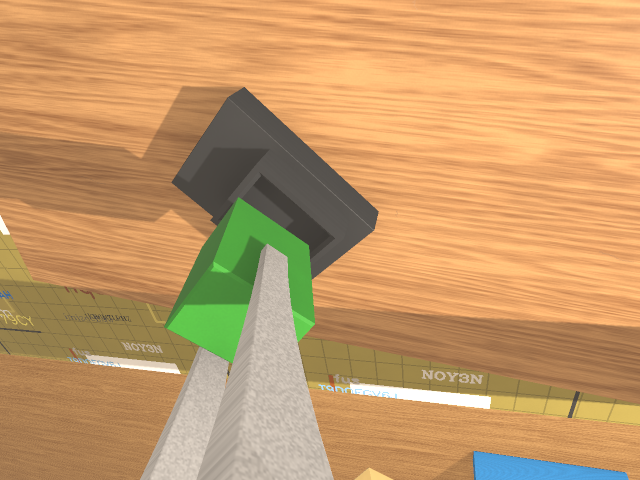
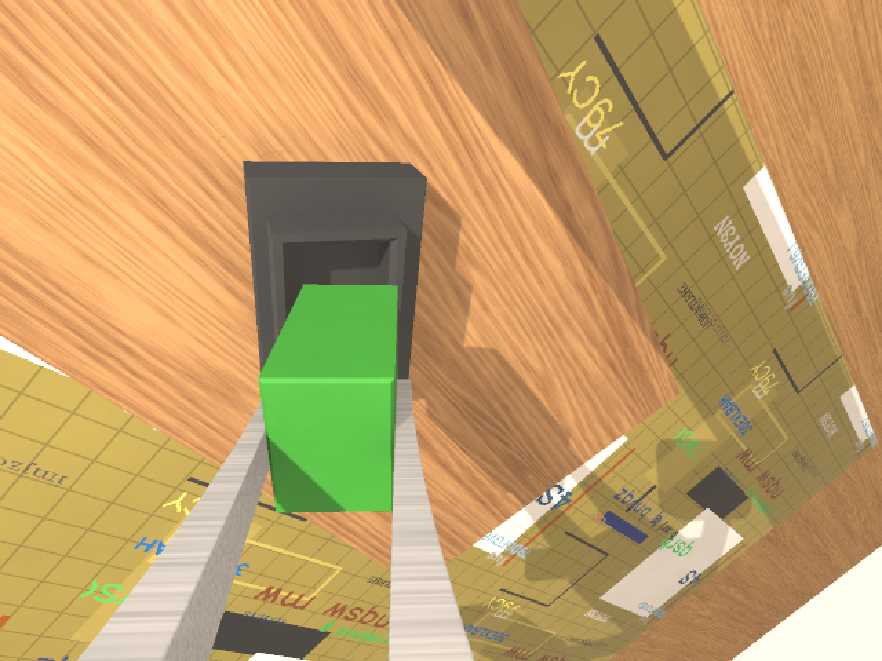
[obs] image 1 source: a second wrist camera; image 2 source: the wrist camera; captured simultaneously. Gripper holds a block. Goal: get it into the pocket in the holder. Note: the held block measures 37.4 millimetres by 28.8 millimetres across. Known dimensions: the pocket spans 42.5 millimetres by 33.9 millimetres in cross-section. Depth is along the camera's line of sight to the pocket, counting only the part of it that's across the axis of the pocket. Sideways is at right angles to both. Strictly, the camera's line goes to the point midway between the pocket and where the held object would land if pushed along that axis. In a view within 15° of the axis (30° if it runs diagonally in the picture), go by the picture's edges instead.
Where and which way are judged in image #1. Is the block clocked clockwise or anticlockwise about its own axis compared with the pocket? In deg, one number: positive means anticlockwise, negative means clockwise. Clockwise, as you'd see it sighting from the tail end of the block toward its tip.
3

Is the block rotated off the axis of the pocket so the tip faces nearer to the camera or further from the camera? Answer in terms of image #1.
further

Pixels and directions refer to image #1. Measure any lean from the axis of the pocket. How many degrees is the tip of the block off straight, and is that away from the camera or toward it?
17°, away from the camera

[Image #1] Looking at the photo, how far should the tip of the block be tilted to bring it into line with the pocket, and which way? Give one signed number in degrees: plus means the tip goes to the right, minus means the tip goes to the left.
9°
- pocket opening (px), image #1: [274, 229]
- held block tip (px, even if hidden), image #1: [256, 245]
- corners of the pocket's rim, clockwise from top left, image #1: [259, 177], [329, 238], [287, 274], [222, 221]
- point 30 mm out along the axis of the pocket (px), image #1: [251, 265]
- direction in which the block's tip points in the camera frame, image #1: [-0.05, -0.44, 0.90]
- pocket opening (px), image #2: [341, 303]
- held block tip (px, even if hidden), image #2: [353, 338]
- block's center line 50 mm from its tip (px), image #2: [336, 426]
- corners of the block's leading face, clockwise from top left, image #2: [307, 286], [394, 287], [395, 385], [315, 386]
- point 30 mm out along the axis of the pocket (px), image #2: [362, 350]
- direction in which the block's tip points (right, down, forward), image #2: [-0.05, -0.44, 0.90]
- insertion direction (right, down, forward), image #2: [-0.34, -0.53, 0.77]
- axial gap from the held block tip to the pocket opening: 17.8 mm
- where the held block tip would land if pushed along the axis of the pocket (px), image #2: [341, 312]
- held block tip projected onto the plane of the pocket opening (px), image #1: [269, 224]
